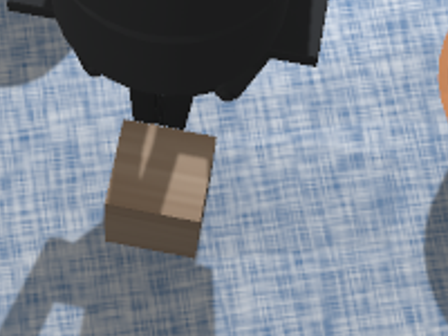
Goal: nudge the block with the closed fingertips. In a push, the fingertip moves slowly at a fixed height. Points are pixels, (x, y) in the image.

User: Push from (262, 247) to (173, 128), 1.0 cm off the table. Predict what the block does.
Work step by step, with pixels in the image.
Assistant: In the image, it goes mostly up.
The center of mass is at (159, 189). Projected to the push's height, it's at (159, 197).
The push's line passes right of the center of mass.
Pushing up, right of the center of mass, turns it counterclockwise.
Answer: It slides, and turns counterclockwise by about 40° (seen from above).
